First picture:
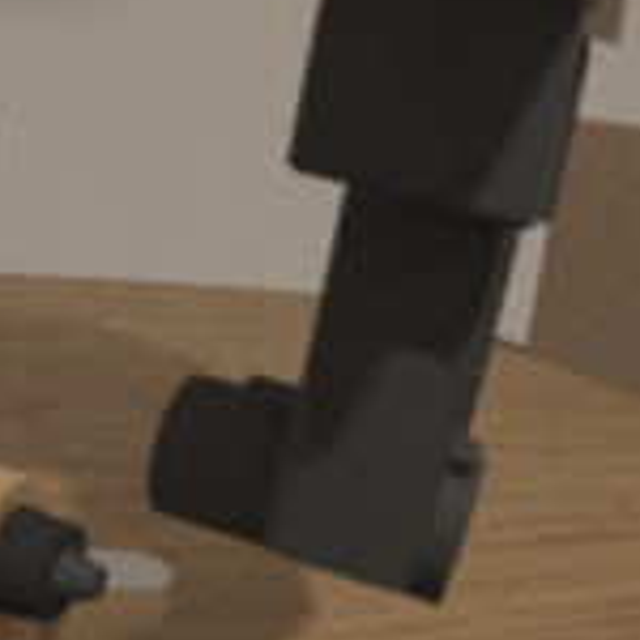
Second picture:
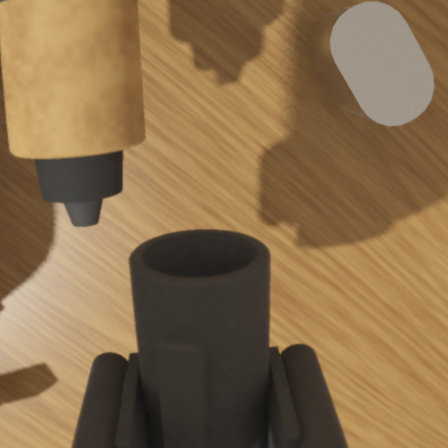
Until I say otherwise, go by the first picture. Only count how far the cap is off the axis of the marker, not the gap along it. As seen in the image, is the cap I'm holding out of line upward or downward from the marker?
upward
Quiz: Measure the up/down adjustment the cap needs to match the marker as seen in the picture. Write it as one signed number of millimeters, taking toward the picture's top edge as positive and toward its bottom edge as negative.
-22.3 mm
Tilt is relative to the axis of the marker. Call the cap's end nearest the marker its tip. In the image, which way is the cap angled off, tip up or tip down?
Tip up
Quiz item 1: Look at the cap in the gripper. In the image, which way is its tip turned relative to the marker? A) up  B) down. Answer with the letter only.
A
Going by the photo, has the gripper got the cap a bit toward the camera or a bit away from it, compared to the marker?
A bit away from the camera, 13.1 mm.
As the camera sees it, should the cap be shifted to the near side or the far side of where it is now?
the near side
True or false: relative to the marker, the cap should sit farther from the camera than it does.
False
